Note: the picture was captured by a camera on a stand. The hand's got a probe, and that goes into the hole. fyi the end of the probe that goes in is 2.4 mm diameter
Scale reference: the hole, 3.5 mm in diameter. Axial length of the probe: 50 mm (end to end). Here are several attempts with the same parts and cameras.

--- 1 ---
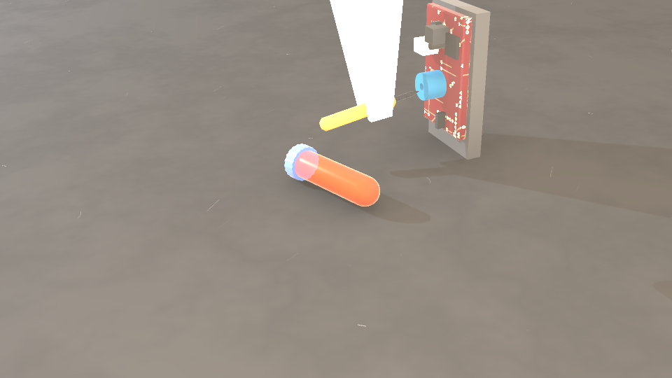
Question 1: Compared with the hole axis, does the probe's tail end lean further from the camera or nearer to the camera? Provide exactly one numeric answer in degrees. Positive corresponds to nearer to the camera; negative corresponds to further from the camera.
-10

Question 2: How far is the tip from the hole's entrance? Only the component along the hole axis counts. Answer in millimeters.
2 mm

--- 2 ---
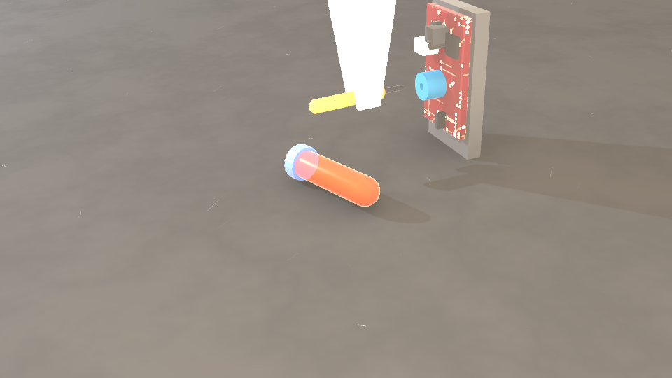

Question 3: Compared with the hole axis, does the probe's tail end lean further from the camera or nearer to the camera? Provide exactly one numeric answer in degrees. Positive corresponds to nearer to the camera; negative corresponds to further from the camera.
1

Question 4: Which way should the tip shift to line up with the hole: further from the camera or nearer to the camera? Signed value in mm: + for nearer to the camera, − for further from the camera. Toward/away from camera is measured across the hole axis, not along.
2

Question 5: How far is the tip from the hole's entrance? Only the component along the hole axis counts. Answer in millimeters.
6 mm

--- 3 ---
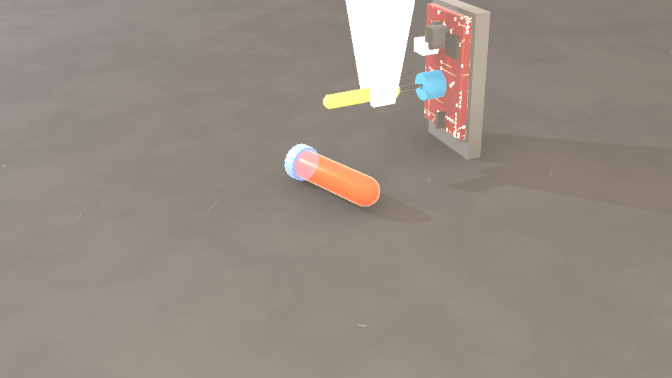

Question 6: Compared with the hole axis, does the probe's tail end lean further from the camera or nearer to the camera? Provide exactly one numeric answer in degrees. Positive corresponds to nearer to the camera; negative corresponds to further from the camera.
0

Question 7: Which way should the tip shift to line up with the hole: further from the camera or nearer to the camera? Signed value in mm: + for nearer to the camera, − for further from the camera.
-2

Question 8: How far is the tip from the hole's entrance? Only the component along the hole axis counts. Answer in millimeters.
0 mm

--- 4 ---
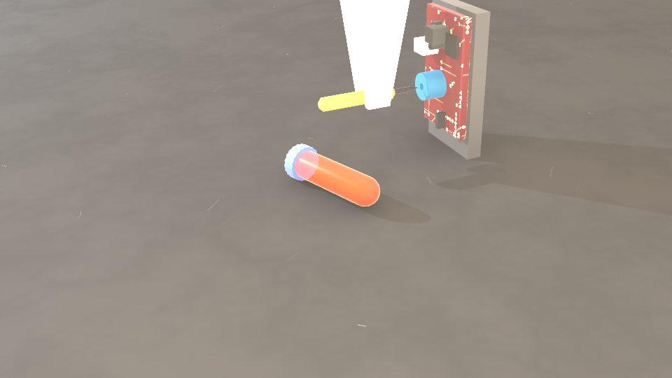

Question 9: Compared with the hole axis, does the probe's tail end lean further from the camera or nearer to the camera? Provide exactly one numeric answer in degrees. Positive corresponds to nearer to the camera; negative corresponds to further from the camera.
0

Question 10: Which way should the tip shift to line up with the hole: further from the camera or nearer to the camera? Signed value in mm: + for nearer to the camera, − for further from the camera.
0

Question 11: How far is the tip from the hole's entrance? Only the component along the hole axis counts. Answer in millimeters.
2 mm

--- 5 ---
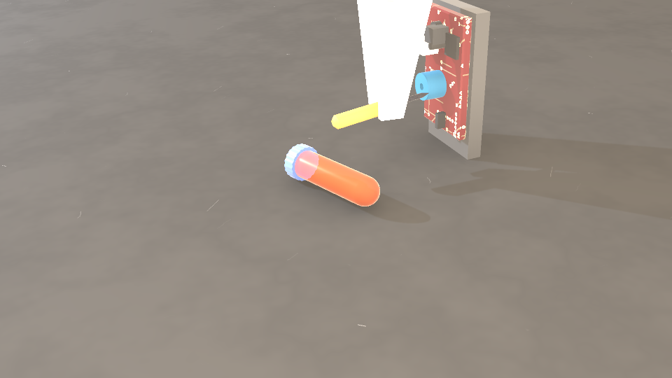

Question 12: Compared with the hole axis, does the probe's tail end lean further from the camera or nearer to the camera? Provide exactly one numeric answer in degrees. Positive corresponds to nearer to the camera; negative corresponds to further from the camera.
1

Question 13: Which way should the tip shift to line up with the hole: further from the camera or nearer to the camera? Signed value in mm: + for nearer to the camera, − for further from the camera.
-6

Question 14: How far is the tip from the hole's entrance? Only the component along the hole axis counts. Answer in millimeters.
0 mm

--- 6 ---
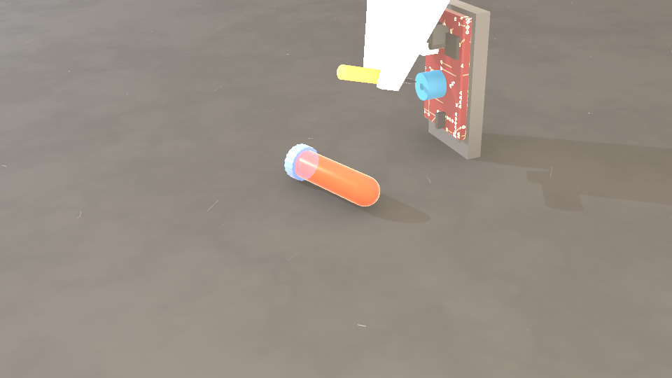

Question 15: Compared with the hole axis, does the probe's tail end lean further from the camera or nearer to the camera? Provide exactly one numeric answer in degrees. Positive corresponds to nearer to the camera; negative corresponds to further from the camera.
23

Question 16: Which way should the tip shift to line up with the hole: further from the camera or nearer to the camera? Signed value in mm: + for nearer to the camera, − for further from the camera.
2

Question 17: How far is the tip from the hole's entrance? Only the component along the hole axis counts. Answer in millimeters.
2 mm
